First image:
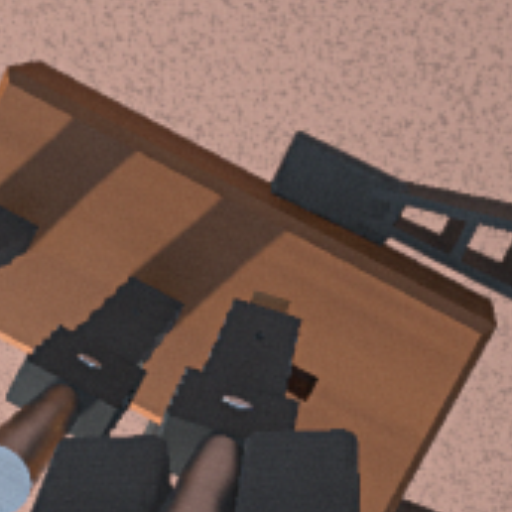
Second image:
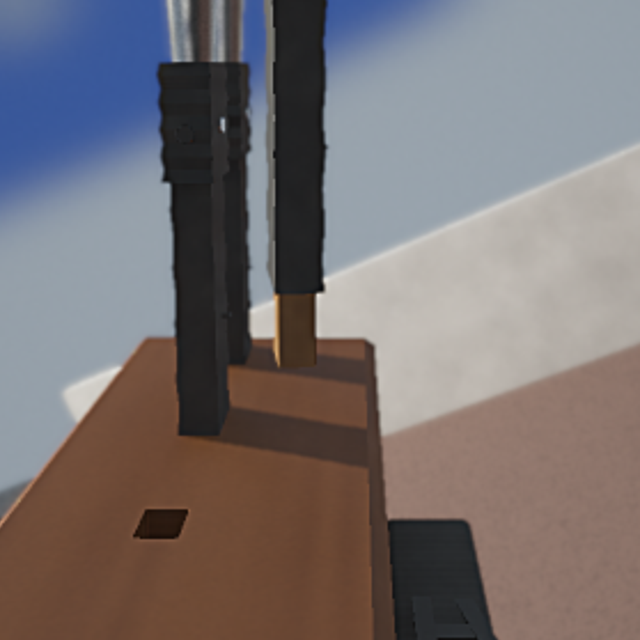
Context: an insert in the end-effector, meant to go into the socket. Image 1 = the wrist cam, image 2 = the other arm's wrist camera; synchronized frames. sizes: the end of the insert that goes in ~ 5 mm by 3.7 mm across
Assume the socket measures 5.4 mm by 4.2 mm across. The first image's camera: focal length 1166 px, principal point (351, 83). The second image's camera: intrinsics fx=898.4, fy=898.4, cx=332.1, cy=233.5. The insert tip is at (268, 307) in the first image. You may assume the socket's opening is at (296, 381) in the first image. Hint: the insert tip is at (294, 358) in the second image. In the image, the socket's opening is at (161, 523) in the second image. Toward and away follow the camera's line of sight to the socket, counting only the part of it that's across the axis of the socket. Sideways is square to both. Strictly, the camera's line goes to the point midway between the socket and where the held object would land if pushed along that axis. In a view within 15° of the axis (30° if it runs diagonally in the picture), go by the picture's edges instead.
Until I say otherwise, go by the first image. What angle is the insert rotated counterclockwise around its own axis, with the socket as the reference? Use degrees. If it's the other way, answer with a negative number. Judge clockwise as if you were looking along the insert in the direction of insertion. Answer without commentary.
10
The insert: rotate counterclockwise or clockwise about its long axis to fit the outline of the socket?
Clockwise
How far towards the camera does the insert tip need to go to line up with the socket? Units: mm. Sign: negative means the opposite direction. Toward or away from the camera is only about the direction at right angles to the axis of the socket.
-12.7
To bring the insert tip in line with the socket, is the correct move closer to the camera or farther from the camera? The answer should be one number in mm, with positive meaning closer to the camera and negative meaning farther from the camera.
-12.7
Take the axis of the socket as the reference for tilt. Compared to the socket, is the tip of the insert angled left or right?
Left.
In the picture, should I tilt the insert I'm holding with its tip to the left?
No
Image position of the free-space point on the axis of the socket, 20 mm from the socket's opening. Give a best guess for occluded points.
(279, 433)
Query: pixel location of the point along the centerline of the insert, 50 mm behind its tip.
(218, 460)
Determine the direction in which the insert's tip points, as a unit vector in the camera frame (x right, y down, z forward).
[0.02, -0.09, 1.00]
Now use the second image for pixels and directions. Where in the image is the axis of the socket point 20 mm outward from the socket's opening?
(152, 314)
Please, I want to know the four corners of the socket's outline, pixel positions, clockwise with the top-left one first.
(145, 508), (189, 509), (178, 538), (131, 538)
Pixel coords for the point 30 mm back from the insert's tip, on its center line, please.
(294, 49)
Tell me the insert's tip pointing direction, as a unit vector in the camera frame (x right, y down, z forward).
[-0.01, 0.97, 0.23]
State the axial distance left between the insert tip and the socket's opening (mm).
13.0 mm
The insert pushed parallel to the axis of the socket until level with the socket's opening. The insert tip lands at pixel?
(296, 480)
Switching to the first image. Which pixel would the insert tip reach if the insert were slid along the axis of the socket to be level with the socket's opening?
(280, 283)
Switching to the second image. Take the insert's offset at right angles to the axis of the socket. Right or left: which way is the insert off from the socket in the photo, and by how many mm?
Right, 13.1 mm
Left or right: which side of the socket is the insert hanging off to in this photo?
right
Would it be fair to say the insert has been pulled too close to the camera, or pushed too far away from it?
pushed
